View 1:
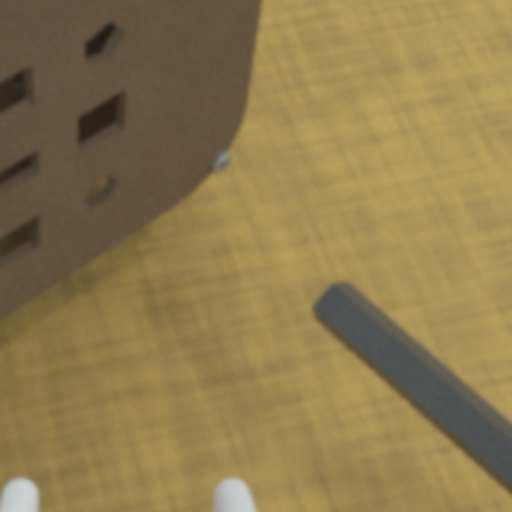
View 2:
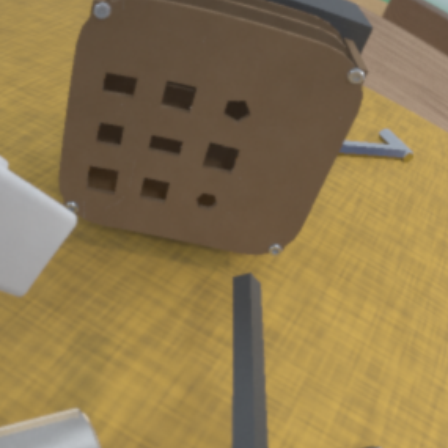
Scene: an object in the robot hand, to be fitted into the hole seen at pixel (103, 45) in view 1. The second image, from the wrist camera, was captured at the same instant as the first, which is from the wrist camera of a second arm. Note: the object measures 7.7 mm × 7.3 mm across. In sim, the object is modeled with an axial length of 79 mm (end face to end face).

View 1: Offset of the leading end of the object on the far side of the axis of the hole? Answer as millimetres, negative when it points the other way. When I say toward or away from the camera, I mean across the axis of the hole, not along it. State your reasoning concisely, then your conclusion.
View 1: tip at (328, 299), hole at (103, 45)
View 2: tip at (245, 283), hole at (236, 111)
Let g be the gap along the axis, d the offset away from view 1's camera, and s the offset downward in view 1
s ≈ 5.2 mm
In view 1 it looks 50.1 mm out along the axis: 0.84 g + 0.54 d - 0.01 s = 50.1
In view 2 it looks 44.6 mm out along the axis: 0.43 g + 0.87 d + 0.25 s = 44.6
Solving: g = 40.6 mm, d = 29.7 mm
=> 29.7
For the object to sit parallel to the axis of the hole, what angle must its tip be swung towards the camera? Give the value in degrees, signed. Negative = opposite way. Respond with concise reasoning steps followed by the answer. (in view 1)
Tip at (328, 299)
30 mm back along its center line: (481, 433)
If it were straight, that would be at (479, 437)
The difference has a component of 1.8 px towards the camera
At about 1.34 px/mm, that's 1.8 / 1.34 = 1.3 mm
Its back end leans asin(1.3 / 30) = 2° that way, so its tip points away from the camera
=> 2
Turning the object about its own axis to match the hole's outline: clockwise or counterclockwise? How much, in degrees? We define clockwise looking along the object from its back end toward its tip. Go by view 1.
Clockwise, 17°
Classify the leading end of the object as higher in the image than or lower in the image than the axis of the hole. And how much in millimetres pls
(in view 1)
Lower, 5.2 mm
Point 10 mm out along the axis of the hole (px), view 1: (148, 86)
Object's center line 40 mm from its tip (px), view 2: (247, 405)
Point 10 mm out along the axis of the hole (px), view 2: (236, 126)
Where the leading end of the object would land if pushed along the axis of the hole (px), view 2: (245, 197)
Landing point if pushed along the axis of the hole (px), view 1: (155, 139)
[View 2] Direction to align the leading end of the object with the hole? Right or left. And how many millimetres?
Left, 2.8 mm
